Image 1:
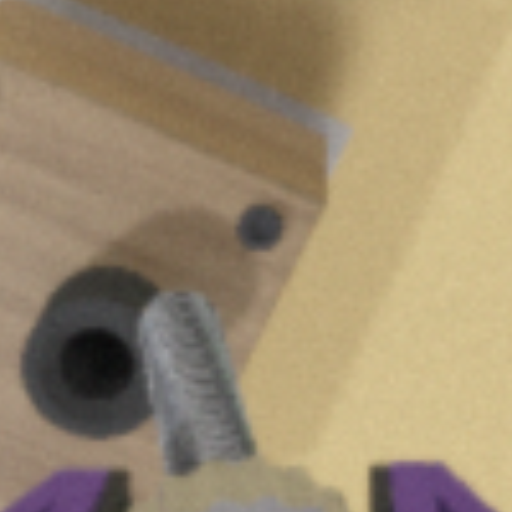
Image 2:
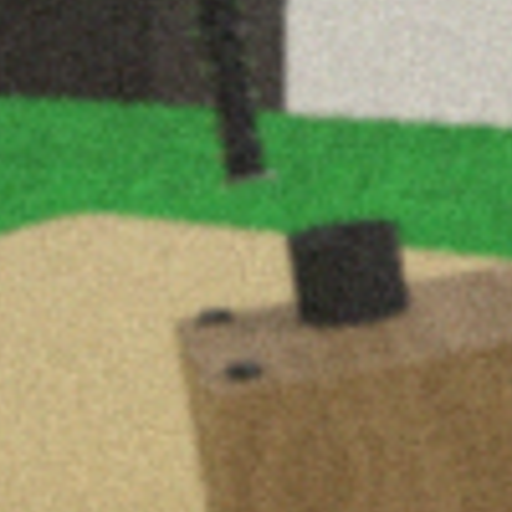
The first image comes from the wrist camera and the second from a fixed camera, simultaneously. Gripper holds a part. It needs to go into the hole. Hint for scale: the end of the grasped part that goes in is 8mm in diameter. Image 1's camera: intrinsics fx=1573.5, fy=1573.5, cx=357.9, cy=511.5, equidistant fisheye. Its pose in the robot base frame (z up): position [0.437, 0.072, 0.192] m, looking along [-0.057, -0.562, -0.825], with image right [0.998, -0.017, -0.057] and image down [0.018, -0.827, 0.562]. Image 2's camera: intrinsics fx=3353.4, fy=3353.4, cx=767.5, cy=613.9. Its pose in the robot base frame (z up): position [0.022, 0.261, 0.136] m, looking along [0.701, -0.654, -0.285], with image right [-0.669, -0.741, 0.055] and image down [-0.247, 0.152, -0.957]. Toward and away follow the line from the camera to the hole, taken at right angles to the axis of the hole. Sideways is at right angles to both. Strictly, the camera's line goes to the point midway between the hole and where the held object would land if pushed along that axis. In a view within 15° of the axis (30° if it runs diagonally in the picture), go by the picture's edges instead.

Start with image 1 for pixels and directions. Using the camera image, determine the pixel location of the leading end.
[179, 325]
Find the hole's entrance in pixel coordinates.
[94, 370]
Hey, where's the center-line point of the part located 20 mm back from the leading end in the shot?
[200, 413]
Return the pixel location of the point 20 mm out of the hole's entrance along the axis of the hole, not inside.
[65, 445]
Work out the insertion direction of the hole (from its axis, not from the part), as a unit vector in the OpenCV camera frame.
[-0.02, -0.43, 0.90]
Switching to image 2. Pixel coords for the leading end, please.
[248, 182]
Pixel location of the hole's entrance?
[341, 231]
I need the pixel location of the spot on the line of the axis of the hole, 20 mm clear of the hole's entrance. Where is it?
[319, 88]
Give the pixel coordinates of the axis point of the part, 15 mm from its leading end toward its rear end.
[227, 74]
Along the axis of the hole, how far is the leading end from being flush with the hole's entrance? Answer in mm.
7.8 mm
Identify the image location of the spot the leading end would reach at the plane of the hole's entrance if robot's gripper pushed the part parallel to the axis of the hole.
[257, 237]
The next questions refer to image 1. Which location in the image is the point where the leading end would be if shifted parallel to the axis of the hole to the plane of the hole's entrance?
[186, 300]
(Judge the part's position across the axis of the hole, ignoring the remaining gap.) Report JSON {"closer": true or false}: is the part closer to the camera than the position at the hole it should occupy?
{"closer": true}
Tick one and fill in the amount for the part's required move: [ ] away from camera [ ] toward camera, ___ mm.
Away from camera, 10.5 mm
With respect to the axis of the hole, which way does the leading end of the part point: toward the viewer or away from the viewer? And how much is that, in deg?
0°
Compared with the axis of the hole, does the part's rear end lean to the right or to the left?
Right
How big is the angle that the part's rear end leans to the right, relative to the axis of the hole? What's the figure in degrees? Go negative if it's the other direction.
11
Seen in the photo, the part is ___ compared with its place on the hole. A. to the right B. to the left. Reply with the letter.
A
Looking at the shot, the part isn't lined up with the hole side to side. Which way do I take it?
Left
